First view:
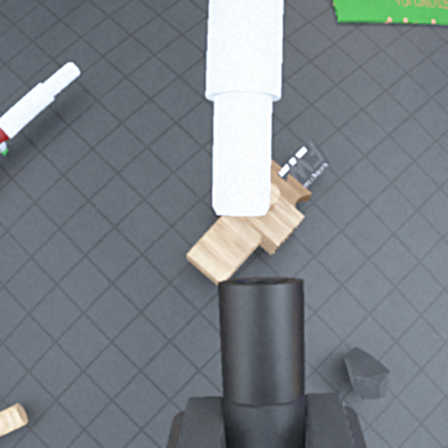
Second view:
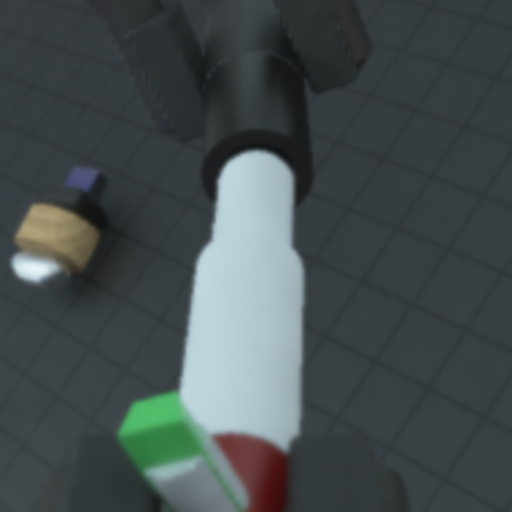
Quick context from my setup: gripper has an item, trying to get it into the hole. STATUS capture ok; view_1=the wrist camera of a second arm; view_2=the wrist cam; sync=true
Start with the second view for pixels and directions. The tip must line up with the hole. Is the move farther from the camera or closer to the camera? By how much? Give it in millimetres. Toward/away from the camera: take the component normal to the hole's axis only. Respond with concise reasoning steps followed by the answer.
The second view: tip at (257, 177), hole at (257, 176)
The first view: tip at (240, 214), hole at (260, 280)
Let g be the gap along the axis, d the offset away from the second view's camera, and s the offset to the right in the second view
s ≈ 0.0 mm
In the second view it looks 0.2 mm out along the axis: 0.58 g + 0.81 d = 0.2
In the first view it looks 8.9 mm out along the axis: 1.0 g + 0.09 d + 0.04 s = 8.9
Solving: g = 9.5 mm, d = -6.5 mm
So: Farther, 6.5 mm
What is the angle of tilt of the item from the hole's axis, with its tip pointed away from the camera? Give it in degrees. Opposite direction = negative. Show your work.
If it were straight, the item would be seen about 36° from end-on
It's seen about 34° from end-on
Its tail end leans 36 - 34 = 2° closer to the camera, so its tip points farther from the camera
So: 2
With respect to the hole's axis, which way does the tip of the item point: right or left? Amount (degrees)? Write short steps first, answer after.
Tip at (257, 177)
30 mm back along its center line: (241, 382)
If it were straight, that would be at (264, 392)
The difference has a component of 22.3 px left
At about 12.29 px/mm, that's 22.3 / 12.29 = 1.8 mm
Its tail end leans asin(1.8 / 30) = 3° that way, so its tip points right
So: Right, 3°
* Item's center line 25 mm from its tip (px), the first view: (245, 31)
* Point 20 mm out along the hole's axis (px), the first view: (257, 143)
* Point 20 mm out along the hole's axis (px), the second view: (261, 295)
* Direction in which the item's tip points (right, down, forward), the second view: [0.05, -0.68, 0.73]
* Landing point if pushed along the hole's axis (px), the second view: (255, 125)
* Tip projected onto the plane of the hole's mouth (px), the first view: (243, 286)
